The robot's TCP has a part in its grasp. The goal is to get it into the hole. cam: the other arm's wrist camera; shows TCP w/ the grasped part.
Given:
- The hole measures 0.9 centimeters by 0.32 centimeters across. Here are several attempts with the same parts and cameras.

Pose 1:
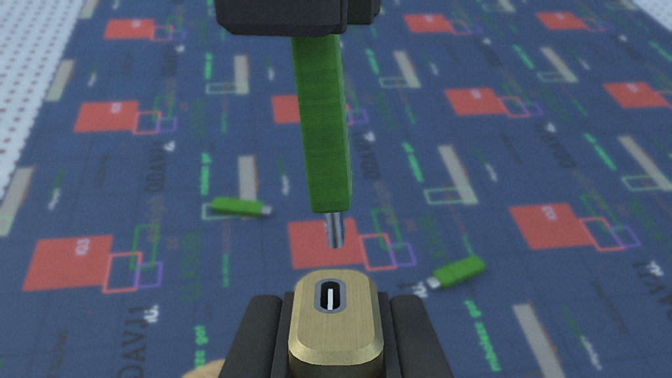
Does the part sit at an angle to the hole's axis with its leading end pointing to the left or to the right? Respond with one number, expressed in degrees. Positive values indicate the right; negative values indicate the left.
+5
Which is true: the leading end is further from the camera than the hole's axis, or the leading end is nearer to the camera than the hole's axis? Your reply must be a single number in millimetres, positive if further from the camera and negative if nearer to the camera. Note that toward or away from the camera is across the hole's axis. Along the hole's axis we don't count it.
+2.3
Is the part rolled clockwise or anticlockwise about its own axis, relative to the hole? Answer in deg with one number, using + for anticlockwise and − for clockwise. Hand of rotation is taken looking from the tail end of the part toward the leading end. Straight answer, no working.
-3

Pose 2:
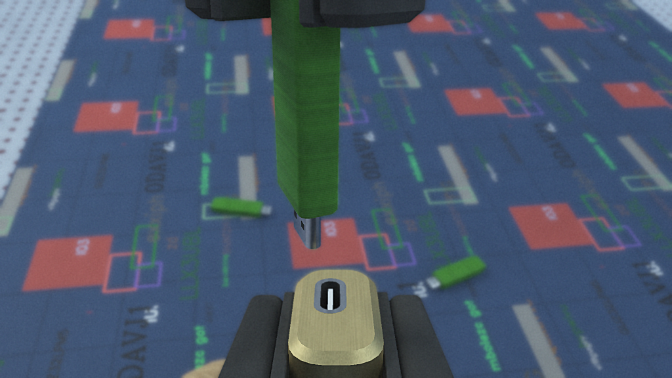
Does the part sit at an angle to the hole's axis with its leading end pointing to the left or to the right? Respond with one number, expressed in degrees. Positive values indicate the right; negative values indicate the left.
0
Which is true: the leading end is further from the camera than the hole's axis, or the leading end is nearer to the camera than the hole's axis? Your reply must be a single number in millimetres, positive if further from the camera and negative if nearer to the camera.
-0.3
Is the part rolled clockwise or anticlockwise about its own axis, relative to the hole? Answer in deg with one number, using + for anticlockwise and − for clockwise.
+21

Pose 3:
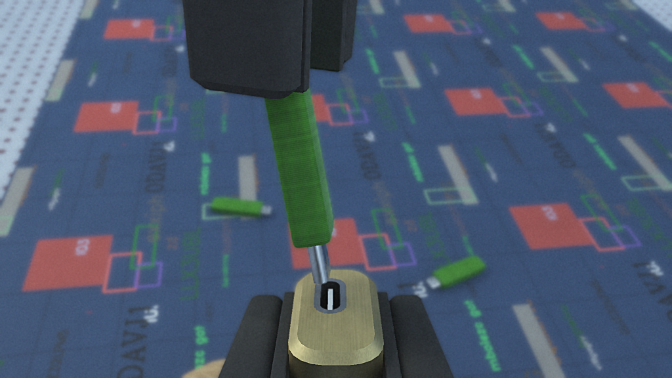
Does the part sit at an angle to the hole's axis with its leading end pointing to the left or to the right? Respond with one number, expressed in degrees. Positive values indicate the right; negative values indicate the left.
+10
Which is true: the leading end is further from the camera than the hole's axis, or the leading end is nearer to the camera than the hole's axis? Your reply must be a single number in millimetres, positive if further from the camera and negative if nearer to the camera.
+1.7
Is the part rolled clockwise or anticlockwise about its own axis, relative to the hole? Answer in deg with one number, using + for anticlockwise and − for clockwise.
-2

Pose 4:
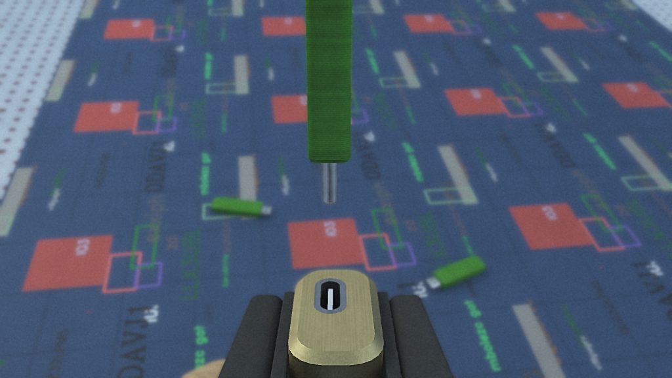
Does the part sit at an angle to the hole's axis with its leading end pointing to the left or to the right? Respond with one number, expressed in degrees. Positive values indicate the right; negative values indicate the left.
0
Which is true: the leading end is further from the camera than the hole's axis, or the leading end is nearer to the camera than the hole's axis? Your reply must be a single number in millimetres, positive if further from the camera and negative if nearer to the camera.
0.0
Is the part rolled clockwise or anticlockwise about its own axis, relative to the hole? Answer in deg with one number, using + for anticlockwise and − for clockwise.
0

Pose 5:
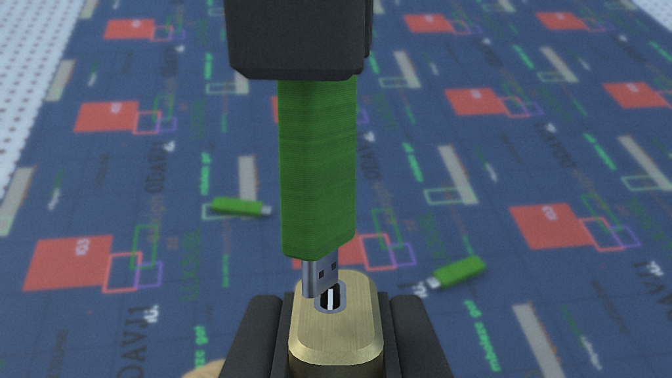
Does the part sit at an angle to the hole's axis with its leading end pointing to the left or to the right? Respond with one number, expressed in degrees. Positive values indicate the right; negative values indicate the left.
0
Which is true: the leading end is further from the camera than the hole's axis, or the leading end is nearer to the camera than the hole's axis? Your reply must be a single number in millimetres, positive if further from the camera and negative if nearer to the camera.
-6.0
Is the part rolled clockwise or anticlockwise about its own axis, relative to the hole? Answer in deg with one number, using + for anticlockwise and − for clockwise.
-30

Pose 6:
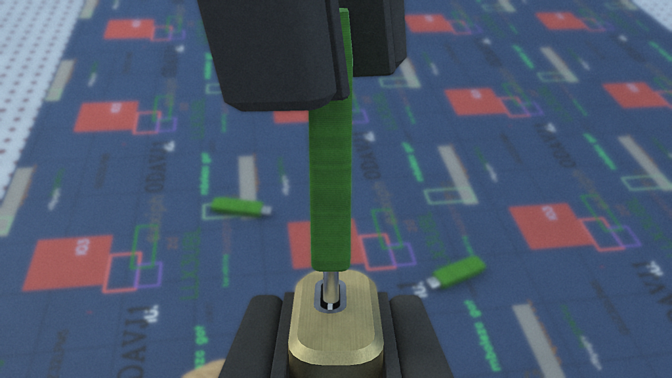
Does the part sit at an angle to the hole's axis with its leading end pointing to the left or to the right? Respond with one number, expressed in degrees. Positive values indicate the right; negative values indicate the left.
0
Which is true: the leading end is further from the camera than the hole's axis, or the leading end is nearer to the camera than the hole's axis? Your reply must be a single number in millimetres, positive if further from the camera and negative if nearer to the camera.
+0.1
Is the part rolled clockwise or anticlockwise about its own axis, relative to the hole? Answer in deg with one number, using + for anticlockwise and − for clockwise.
0

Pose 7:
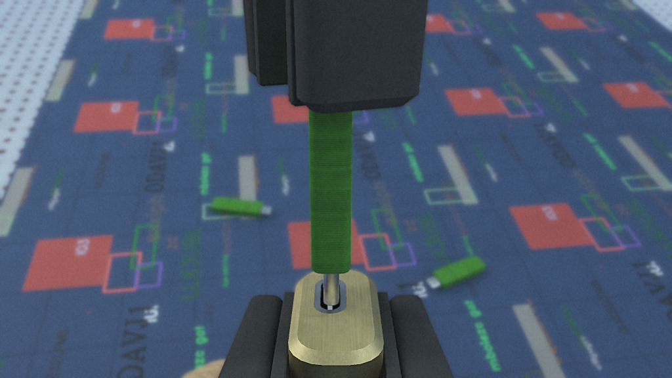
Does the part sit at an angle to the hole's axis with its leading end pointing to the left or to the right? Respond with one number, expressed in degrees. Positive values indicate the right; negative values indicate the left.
0
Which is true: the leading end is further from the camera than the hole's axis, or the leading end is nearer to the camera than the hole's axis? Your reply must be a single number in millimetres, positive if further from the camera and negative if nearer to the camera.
0.0
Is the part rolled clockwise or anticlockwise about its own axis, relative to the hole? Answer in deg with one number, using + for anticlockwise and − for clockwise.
0

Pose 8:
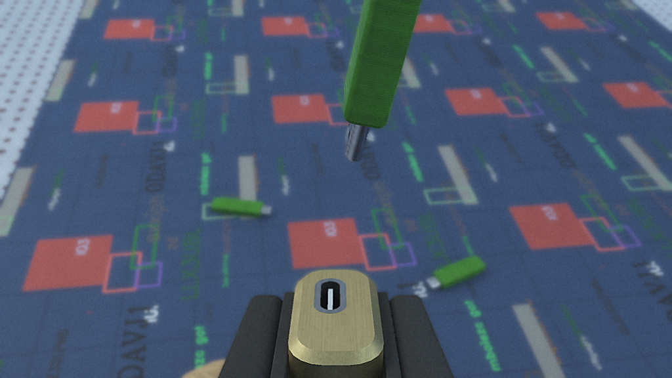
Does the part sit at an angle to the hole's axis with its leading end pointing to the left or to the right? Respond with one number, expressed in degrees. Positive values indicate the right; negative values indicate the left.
-12
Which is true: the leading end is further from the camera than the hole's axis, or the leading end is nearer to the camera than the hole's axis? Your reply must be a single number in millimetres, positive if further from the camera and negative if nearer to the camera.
+0.5
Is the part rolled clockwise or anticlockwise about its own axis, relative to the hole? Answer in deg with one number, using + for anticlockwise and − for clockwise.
0
